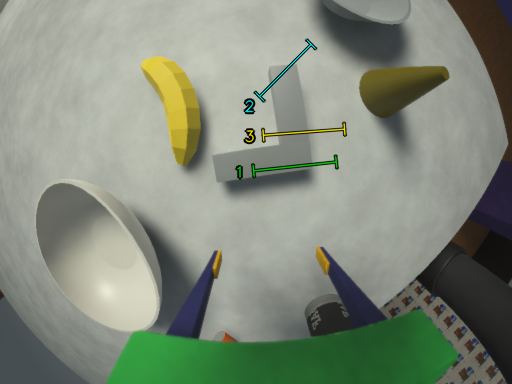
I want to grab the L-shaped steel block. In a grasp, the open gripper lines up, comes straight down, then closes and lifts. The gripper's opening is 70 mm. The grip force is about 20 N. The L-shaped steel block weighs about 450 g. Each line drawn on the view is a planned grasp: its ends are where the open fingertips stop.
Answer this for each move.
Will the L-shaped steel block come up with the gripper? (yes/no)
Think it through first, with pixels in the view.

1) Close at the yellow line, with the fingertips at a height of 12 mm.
Open fingertips: [263, 135] and [344, 129]
Way in: clear.
The fingers overlap it by 7 mm from their tips.
Width at the pads: 21 mm
Once gripped, the pads press on it head-on.
Weight: about 450 g
Center of mass: [274, 134], 16 mm horizontally from the middle of where it's gripped
The pads can hold that.
Answer: yes
